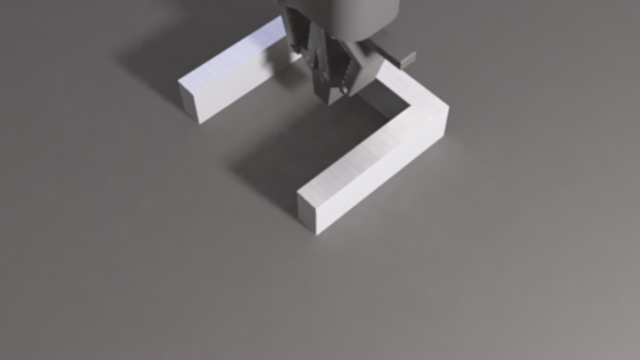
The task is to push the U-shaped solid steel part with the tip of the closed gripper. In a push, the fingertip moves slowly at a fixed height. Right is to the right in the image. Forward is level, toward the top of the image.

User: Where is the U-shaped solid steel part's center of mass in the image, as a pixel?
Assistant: (328, 96)
